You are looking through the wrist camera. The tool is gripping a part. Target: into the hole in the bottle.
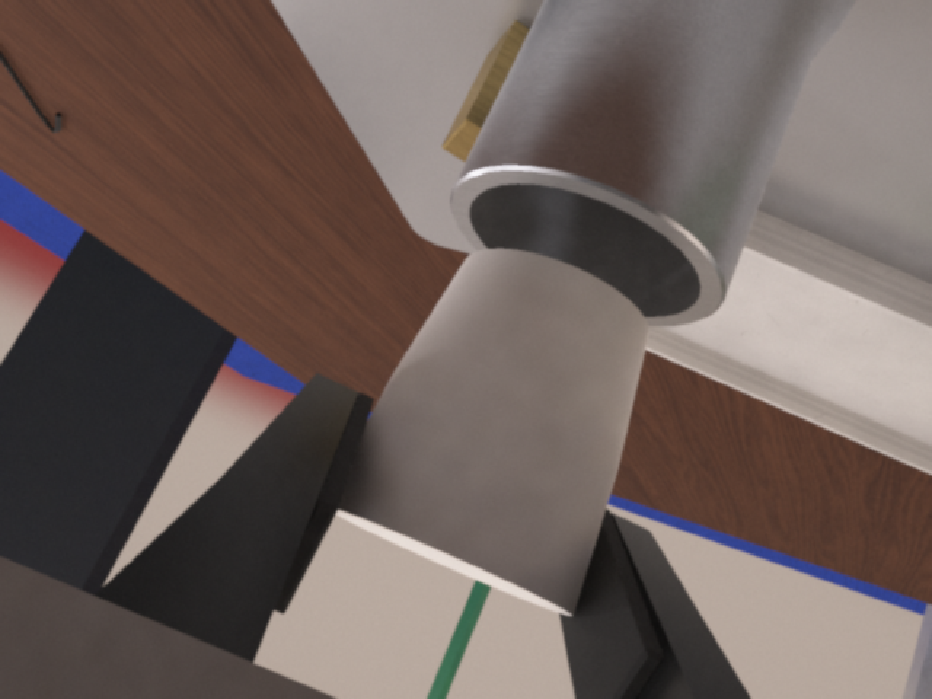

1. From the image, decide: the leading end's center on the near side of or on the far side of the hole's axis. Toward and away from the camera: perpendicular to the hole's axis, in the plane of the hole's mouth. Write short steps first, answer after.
Leading end at (553, 302), hole at (580, 256)
Gap along the axis ≈ 5.1 mm
Pushed straight in, it lands at (566, 272)
Its miss has a component of 19.6 px to the far side
Scale that way ≈ 2.95 px/mm
Offset = 19.6 / 2.95 = 6.6 mm
Final answer: far side
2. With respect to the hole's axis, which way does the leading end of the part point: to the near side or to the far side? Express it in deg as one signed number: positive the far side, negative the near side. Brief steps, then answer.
Leading end at (553, 302)
30 mm back along its center line: (470, 501)
If it were straight, that would be at (468, 500)
The difference has a component of 0.4 px to the near side
At about 0.77 px/mm, that's 0.4 / 0.77 = 0.5 mm
Its back end leans asin(0.5 / 30) = 1° that way, so its leading end points to the far side
Final answer: 1
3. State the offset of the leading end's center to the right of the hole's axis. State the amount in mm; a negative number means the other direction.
-0.9
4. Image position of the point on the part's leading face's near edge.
(569, 264)
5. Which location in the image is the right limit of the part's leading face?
(645, 340)
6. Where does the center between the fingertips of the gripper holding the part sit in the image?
(465, 490)
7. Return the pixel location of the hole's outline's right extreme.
(694, 303)
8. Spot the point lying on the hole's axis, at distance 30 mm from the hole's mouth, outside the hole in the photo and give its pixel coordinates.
(493, 461)
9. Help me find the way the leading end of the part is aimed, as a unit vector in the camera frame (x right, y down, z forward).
[0.39, -0.88, 0.28]
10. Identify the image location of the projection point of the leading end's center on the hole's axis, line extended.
(566, 289)
